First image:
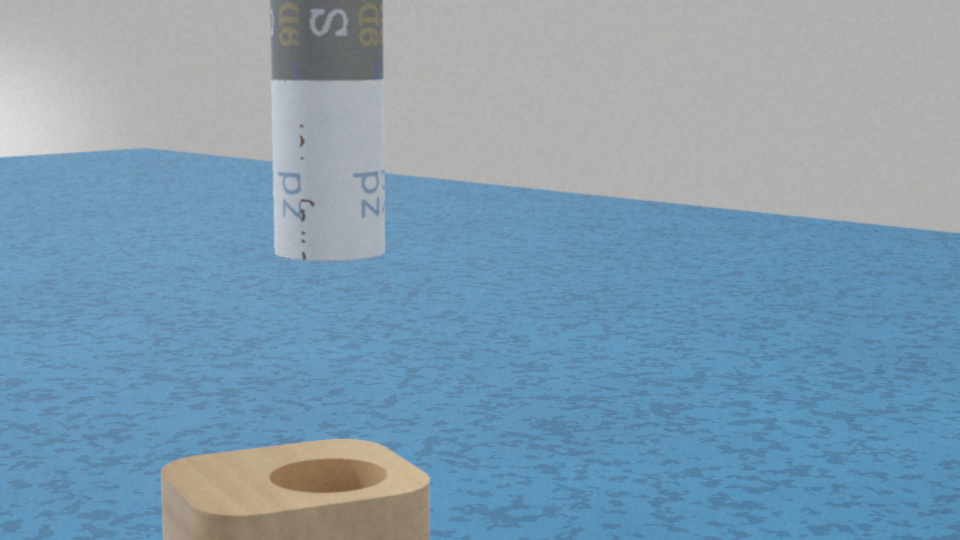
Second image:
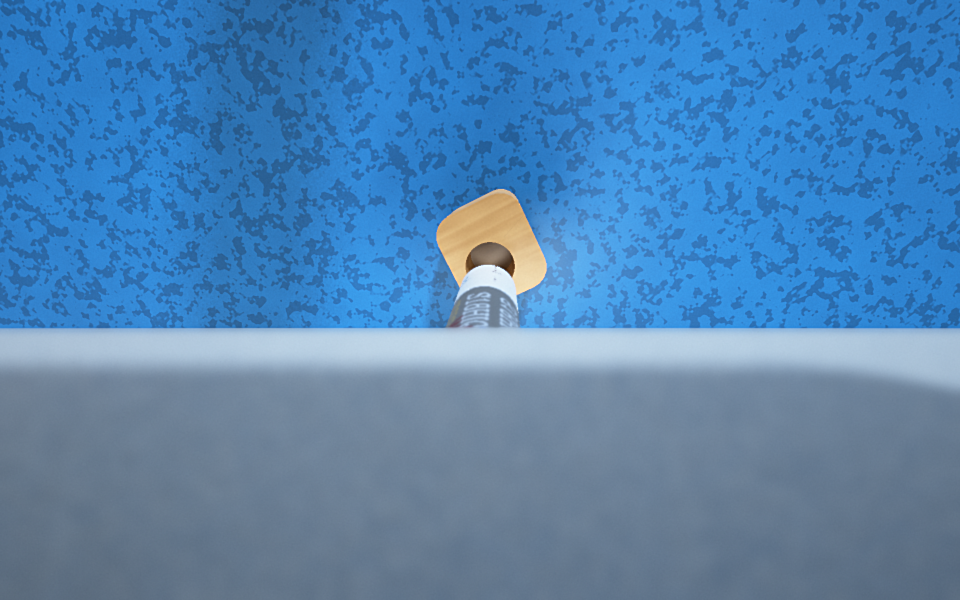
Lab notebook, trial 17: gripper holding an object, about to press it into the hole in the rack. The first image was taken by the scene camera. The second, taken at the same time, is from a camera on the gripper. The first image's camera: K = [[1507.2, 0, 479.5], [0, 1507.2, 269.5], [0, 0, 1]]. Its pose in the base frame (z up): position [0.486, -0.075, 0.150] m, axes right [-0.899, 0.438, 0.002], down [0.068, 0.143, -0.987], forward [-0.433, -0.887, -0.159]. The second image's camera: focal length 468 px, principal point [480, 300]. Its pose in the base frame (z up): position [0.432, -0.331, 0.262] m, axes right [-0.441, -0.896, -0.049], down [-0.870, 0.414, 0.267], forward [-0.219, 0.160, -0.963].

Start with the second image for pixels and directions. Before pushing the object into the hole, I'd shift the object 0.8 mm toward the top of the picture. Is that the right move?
Yes. It's already straight, so go ahead.
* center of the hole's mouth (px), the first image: [328, 475]
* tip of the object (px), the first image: [330, 254]
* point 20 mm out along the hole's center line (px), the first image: [326, 360]
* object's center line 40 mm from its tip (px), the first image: [326, 11]
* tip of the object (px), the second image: [487, 291]
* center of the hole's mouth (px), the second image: [490, 266]
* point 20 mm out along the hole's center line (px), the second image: [488, 277]
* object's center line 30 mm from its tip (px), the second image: [484, 319]
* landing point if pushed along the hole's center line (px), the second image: [490, 268]
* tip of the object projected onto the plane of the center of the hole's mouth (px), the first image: [333, 474]
